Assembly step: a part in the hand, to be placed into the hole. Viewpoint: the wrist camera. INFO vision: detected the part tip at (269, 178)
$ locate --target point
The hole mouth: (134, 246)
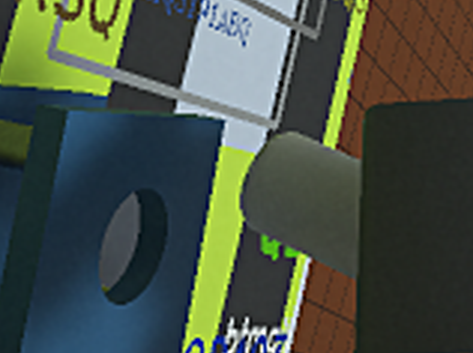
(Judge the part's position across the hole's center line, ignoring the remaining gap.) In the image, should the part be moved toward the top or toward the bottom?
Bottom

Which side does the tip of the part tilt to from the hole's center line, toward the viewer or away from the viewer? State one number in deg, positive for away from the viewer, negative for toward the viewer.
3

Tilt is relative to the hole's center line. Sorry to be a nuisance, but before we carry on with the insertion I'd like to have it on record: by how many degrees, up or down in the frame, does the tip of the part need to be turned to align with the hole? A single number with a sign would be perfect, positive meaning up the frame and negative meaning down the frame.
-11°

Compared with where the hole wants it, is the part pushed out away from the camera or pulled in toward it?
Pushed out

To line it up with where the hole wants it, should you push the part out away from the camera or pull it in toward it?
Pull in
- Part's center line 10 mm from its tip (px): (334, 208)
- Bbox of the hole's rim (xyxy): [99, 188, 167, 305]
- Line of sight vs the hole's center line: 59°
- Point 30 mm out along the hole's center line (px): (368, 304)
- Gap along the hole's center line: 8.9 mm
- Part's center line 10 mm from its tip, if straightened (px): (341, 193)
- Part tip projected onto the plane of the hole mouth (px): (207, 164)
